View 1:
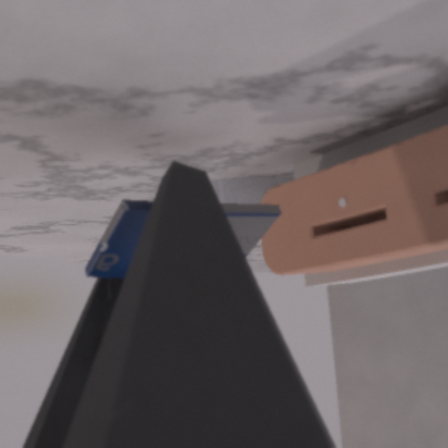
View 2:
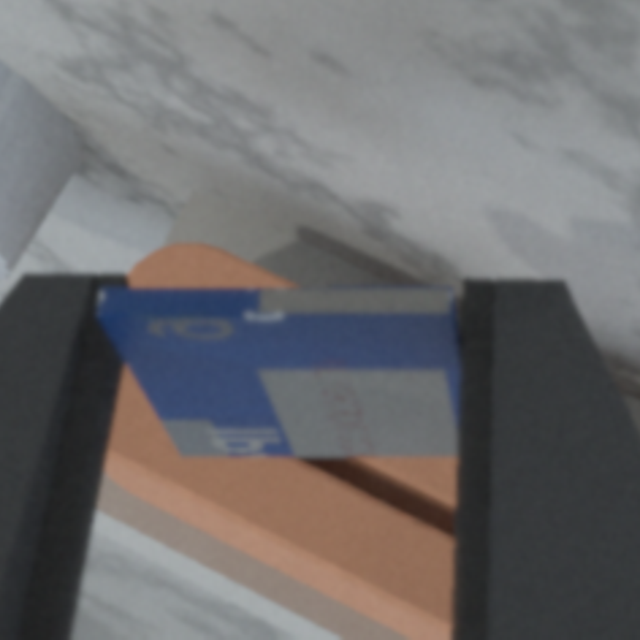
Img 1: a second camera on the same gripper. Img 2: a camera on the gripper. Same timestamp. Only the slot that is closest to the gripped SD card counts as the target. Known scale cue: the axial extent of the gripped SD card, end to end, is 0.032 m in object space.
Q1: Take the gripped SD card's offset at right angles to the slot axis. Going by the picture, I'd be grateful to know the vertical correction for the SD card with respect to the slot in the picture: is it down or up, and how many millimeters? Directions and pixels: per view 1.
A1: Up, 3.5 mm

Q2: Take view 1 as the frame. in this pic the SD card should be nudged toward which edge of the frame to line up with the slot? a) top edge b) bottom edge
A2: a

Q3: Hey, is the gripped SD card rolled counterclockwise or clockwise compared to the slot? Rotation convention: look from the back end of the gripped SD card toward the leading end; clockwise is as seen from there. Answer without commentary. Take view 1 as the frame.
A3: counterclockwise

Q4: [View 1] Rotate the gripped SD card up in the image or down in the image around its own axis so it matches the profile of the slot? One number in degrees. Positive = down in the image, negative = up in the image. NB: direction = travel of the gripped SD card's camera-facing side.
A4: 25

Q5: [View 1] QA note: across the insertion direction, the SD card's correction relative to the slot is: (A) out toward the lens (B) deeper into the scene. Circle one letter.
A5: A

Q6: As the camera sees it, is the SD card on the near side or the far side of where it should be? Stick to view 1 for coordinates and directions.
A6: the far side

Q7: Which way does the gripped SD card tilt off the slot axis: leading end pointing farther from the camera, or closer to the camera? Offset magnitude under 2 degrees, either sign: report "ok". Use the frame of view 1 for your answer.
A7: closer

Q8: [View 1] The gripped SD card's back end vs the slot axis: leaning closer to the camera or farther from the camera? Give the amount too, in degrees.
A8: 4 degrees farther
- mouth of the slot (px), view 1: x=345, y=223
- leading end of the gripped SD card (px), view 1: x=254, y=242
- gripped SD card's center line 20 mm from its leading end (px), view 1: x=162, y=242
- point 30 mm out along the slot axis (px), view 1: x=228, y=225
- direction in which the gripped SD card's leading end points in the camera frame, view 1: [0.88, 0.12, 0.45]
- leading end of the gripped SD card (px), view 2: x=329, y=444
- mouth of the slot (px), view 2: x=393, y=490
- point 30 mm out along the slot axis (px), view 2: x=376, y=400
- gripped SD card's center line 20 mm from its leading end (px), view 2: x=297, y=360
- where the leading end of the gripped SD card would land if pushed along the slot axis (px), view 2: x=346, y=506
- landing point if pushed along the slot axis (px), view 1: x=337, y=239
